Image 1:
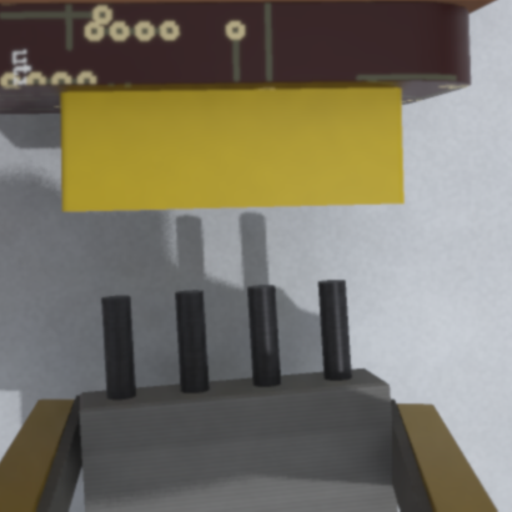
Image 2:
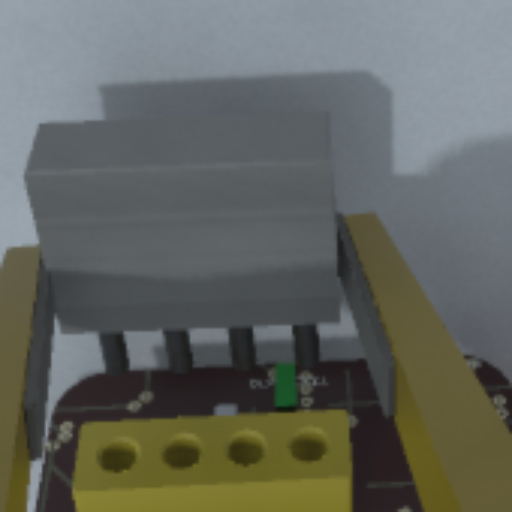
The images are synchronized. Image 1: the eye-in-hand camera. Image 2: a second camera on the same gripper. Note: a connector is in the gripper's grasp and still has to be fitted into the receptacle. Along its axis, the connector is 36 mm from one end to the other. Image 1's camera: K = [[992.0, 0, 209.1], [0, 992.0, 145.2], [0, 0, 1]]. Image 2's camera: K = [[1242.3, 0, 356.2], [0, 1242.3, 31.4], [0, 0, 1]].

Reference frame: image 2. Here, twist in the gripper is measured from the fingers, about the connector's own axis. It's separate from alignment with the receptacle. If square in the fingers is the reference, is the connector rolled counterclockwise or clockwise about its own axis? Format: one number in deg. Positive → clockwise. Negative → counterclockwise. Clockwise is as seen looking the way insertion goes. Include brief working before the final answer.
Across its leading end, its midline runs from [106, 367] to [318, 358]
Square in the fingers, that would run from [105, 379] to [317, 346]
So it's rolled about 9° clockwise
Answer: +9

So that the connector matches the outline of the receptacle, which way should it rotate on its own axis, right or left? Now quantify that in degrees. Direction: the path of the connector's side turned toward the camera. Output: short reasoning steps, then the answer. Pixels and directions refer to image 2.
Across its leading end, its midline runs from [106, 367] to [318, 358]
Matched to the receptacle, that would run from [106, 370] to [318, 354]
So it's rolled about 3° left
Answer: 3° right

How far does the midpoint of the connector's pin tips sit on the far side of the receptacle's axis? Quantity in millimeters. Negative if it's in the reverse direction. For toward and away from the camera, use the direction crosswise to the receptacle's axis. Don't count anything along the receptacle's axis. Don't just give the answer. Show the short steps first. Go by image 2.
Image 2: leading end at [212, 362], receptacle at [214, 449]
Image 1: leading end at [225, 289], receptacle at [230, 206]
Let g be the gap along the axis, d the offset away from image 2's camera, and s the offset to the right in image 2
s ≈ 0.8 mm
In image 2 it looks 10.3 mm out along the axis: 0.62 g + 0.79 d = 10.3
In image 1 it looks 9.0 mm out along the axis: 1.0 g - 0.02 d = 9.0
Solving: g = 9.1 mm, d = 5.9 mm
Answer: +5.9

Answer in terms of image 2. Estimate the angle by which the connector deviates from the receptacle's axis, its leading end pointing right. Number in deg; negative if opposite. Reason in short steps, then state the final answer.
Leading end at [212, 362]
30 mm back along its center line: [186, 181]
If it were straight, that would be at [196, 180]
The difference has a component of 10.3 px left
At about 8.96 px/mm, that's 10.3 / 8.96 = 1.1 mm
Its tail end leans asin(1.1 / 30) = 2° that way, so its leading end points right
Answer: +2

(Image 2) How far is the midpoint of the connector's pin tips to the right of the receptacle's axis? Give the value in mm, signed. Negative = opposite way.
+0.8

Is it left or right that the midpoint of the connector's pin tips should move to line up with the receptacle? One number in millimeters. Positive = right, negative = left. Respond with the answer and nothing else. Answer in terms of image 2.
-0.8
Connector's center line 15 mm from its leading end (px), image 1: [233, 426]
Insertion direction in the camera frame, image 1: [-0.02, -1.00, 0.04]
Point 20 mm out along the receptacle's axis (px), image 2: [204, 338]
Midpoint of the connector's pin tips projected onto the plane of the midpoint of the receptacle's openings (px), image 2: [217, 411]
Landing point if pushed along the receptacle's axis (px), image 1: [223, 205]

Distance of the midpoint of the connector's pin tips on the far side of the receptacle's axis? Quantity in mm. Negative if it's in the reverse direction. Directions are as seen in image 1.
+5.9
